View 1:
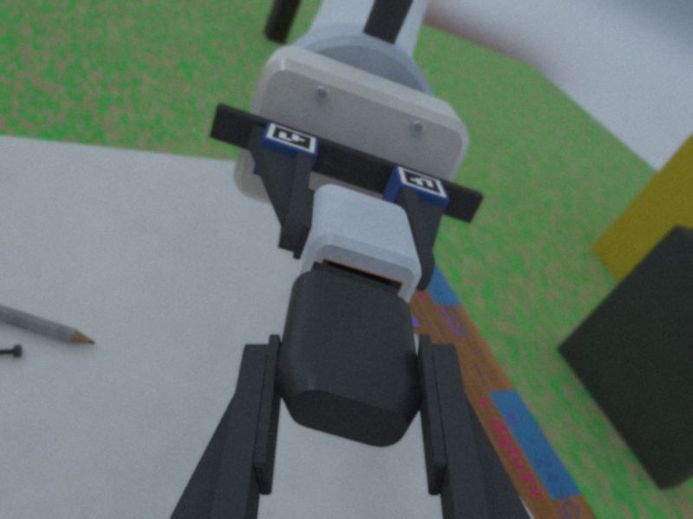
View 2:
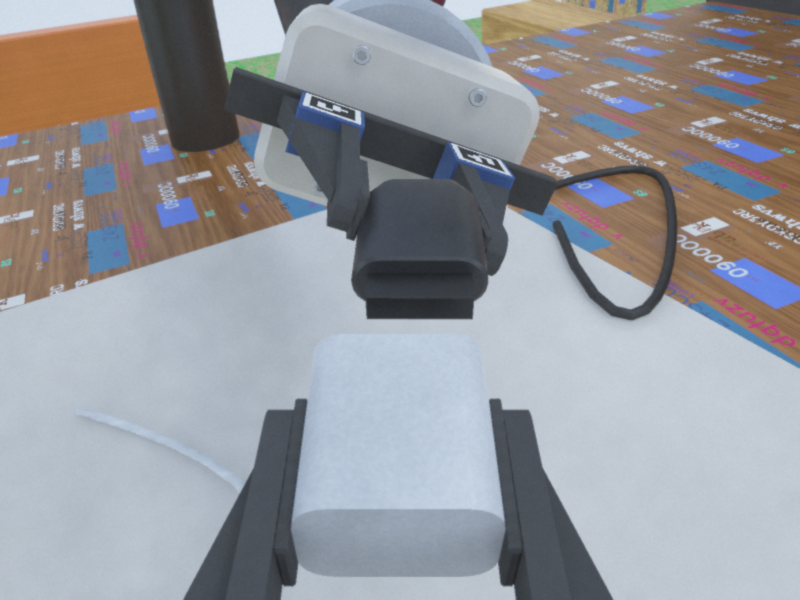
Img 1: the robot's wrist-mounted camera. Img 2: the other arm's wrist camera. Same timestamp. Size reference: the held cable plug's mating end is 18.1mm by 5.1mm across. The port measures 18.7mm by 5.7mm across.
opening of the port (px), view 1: [359, 281]
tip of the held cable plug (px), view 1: [351, 283]
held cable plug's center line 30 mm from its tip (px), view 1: [349, 386]
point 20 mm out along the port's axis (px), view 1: [363, 334]
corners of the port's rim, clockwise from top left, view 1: [323, 258], [402, 282], [393, 303], [315, 280]
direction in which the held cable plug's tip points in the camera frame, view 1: [0.02, -0.51, 0.86]
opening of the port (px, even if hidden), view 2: [399, 363]
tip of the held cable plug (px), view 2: [419, 308]
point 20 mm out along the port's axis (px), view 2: [399, 282]
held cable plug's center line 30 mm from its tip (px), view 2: [419, 213]
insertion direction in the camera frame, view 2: [0.00, 0.67, -0.74]
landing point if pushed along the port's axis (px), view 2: [420, 347]
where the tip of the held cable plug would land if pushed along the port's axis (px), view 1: [350, 262]
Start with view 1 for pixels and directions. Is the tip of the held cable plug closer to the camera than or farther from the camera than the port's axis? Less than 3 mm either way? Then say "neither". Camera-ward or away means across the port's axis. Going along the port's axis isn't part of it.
closer
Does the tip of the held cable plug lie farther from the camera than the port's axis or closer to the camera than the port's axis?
closer
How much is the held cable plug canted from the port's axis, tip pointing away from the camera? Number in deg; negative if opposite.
-2
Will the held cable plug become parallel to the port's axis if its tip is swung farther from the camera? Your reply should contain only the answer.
yes
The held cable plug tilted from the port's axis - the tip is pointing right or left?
right
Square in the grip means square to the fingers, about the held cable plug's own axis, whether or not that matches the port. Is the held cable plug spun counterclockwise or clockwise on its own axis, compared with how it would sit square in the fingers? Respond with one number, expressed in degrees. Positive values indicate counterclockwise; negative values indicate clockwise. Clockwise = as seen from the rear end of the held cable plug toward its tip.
-21
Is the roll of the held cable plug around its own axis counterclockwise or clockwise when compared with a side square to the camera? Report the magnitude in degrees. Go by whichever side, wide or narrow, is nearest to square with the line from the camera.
clockwise, 20°
